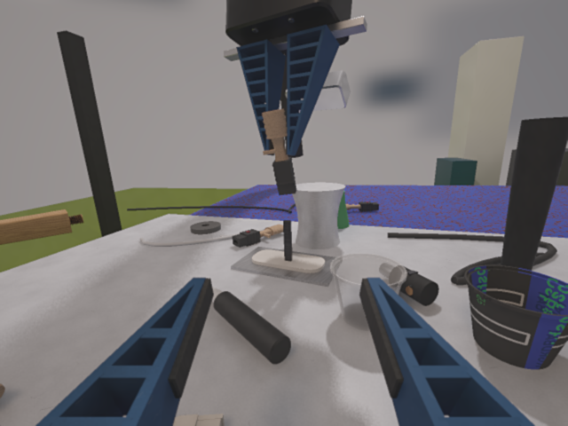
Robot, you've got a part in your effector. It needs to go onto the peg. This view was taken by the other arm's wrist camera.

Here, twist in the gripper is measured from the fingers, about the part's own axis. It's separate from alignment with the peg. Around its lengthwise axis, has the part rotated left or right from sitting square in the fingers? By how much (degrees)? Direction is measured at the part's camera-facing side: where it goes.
Can't tell exactly from this view: probably between 14.0° right and 42.0° right. I'd look again from closer, or from another side.

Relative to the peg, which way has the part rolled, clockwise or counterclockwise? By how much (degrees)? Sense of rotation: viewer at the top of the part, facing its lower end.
Unclear from this view: somewhere between 2.0° counterclockwise and 30.0° counterclockwise. A closer look or another angle would help.

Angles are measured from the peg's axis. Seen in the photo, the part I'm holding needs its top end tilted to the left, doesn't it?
No

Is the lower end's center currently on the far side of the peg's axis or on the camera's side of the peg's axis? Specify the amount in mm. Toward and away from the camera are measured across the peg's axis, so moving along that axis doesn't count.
Hard to tell from this view: probably between 7.0 mm to the camera's side and 8.0 mm to the far side. I'd look again from closer, or from another side.

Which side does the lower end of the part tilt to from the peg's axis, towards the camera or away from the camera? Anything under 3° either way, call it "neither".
Away

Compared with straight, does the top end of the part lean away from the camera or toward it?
toward

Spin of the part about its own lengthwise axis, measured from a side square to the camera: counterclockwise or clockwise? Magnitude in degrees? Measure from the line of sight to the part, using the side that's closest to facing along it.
Can't tell exactly from this view: somewhere between 31.0° clockwise and 3.0° clockwise. I'd look again from closer, or from another side.
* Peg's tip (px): [287, 220]
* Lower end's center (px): [288, 192]
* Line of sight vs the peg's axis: 74.0°
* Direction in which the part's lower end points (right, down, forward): [0.17, 0.90, 0.40]
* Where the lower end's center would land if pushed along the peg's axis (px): [288, 219]
